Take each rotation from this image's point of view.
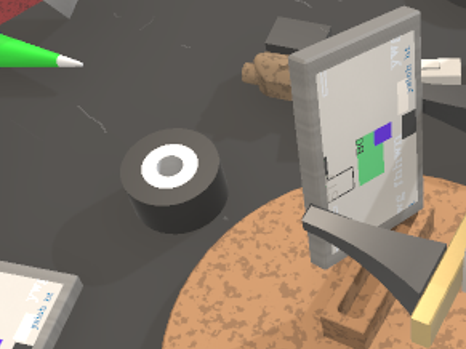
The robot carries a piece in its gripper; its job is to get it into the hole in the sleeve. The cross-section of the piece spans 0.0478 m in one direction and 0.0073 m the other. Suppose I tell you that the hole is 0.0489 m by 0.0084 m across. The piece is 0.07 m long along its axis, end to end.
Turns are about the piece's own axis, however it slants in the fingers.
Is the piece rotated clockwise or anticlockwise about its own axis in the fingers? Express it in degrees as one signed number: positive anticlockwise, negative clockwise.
-15
